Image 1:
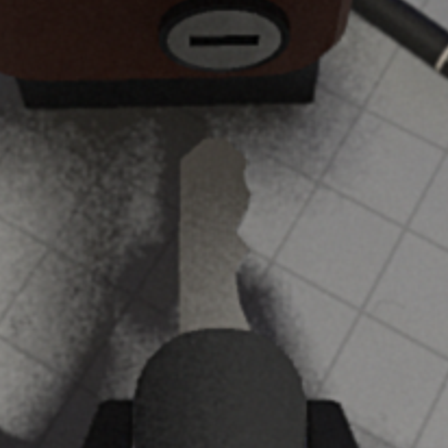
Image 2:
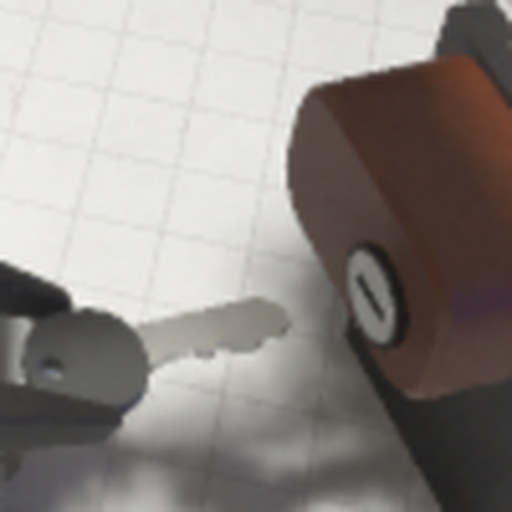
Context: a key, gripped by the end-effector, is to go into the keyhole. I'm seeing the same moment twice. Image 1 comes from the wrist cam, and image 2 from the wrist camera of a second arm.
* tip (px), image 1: (215, 142)
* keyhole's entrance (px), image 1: (224, 40)
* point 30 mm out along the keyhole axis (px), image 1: (231, 257)
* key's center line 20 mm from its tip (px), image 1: (217, 294)
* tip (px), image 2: (285, 317)
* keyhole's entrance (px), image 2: (370, 297)
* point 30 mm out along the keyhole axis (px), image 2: (197, 339)
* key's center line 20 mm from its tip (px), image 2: (169, 345)
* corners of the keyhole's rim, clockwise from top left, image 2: (359, 270), (385, 314), (381, 324), (356, 280)
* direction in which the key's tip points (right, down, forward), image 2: [0.97, -0.20, 0.16]
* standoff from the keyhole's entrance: 13.7 mm
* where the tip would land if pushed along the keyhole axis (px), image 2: (363, 298)
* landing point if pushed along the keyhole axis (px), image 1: (212, 49)
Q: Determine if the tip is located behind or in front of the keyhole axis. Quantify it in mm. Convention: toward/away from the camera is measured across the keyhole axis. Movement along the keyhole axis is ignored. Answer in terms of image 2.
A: 2.8 mm behind
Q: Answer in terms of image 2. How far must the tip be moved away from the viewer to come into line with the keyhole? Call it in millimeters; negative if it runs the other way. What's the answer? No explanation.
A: -2.8
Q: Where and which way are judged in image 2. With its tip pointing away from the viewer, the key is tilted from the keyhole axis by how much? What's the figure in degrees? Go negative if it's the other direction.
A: 0
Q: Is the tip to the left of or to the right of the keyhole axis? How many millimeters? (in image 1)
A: 1.6 mm left
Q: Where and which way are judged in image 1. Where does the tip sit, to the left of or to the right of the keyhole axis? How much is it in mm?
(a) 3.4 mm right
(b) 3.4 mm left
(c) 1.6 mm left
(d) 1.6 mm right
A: c
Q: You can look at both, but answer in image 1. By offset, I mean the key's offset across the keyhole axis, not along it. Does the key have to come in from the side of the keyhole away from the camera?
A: Yes
